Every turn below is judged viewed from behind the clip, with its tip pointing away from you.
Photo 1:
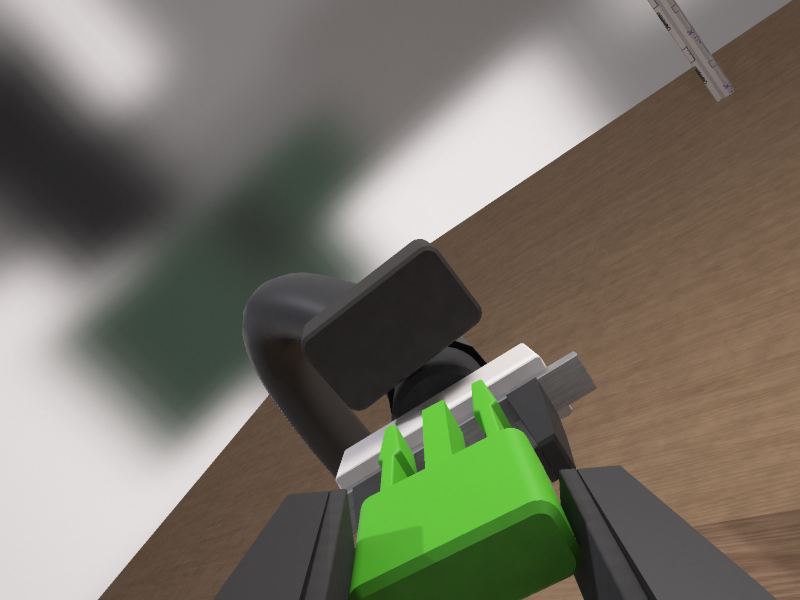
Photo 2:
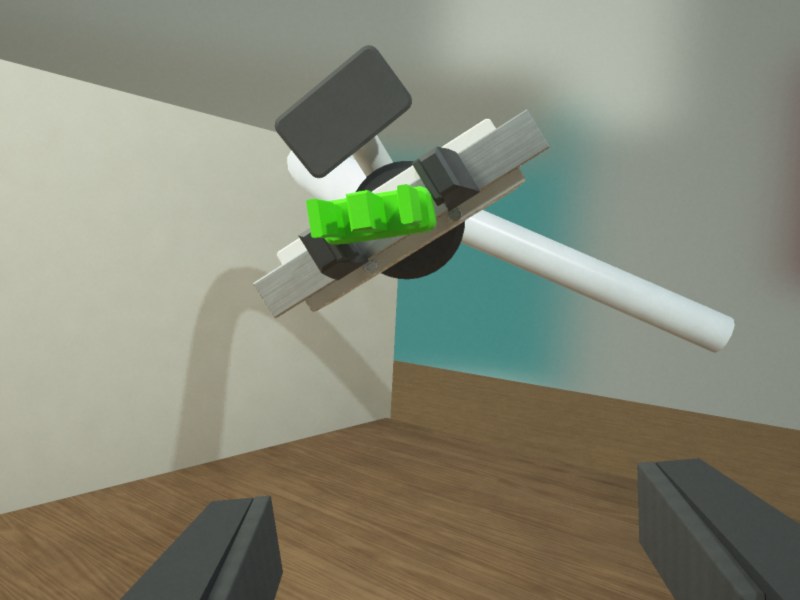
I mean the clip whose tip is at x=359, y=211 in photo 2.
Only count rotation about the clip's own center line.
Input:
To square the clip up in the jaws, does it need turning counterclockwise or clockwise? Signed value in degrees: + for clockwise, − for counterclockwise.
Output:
23
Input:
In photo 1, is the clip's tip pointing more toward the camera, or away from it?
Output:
Away
